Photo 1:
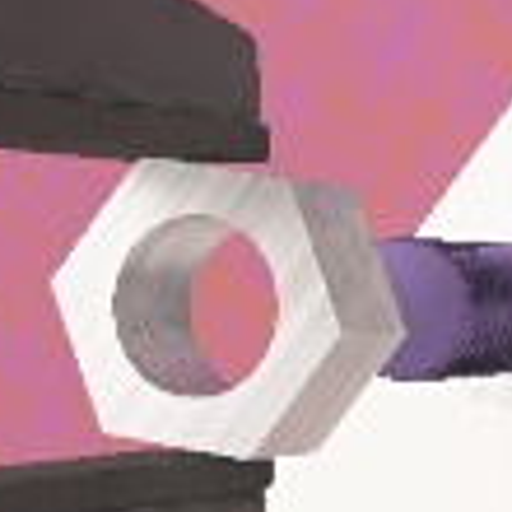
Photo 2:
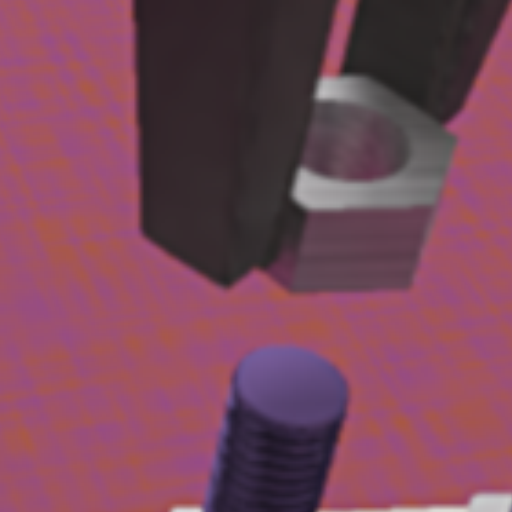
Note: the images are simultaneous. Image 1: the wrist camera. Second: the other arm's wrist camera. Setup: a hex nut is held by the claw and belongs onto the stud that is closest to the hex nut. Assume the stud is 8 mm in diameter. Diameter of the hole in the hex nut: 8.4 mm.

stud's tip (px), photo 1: (400, 309)
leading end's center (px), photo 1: (269, 309)
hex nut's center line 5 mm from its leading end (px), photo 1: (215, 307)
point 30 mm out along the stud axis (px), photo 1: (91, 312)
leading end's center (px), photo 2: (320, 227)
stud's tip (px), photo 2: (292, 383)
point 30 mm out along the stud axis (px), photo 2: (386, 9)
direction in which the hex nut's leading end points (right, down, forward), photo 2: [-0.05, 0.79, 0.61]
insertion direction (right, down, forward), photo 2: [-0.06, 0.77, 0.64]
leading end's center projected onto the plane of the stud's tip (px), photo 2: (283, 377)
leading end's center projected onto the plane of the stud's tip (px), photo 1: (387, 308)

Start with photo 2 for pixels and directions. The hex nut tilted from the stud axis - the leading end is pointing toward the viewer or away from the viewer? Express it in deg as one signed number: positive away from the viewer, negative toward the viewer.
-2

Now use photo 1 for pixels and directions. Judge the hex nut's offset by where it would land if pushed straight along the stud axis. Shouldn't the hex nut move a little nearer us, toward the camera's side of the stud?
Yes

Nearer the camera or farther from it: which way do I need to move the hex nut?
Nearer the camera.
